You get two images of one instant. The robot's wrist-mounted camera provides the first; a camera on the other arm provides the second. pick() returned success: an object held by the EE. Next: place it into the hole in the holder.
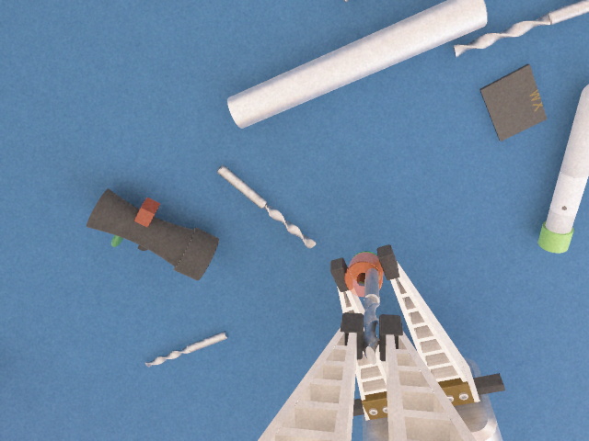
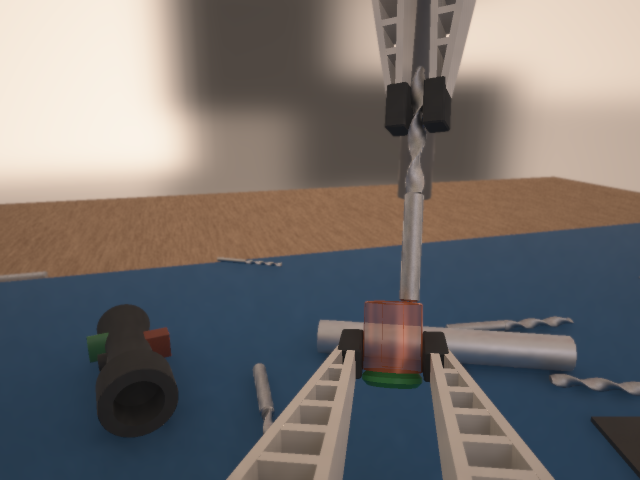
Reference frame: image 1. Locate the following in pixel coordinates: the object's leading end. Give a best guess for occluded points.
(372,274)
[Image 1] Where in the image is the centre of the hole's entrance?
(363,279)
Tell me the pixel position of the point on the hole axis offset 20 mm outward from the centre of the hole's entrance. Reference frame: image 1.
(359,292)
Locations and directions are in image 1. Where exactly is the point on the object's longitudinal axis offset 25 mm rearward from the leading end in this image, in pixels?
(371,293)
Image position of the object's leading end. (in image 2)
(409,301)
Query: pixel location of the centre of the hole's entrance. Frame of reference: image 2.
(393,302)
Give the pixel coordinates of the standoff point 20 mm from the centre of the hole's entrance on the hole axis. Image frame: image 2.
(394,238)
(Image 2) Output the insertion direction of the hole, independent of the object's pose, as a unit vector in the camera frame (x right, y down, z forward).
[-0.05, 0.98, -0.20]
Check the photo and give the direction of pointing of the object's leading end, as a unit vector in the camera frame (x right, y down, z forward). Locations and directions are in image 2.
[-0.07, 0.99, -0.14]
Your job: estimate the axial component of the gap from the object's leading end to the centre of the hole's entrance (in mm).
0.7
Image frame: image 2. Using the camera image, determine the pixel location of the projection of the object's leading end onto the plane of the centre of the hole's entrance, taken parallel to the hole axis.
(409,303)
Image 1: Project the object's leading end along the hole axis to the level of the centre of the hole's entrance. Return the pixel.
(372,273)
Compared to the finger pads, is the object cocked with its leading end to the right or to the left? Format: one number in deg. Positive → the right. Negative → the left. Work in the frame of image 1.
0
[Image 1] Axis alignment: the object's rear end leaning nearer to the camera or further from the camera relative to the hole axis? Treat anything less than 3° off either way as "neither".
neither
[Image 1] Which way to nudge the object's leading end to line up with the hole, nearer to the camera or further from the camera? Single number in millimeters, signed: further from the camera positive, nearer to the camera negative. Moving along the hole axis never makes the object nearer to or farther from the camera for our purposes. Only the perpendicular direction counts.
3.9
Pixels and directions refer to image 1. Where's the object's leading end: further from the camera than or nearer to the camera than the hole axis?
nearer
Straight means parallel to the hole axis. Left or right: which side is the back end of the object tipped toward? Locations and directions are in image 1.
Right
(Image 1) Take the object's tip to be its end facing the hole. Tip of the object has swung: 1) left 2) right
1
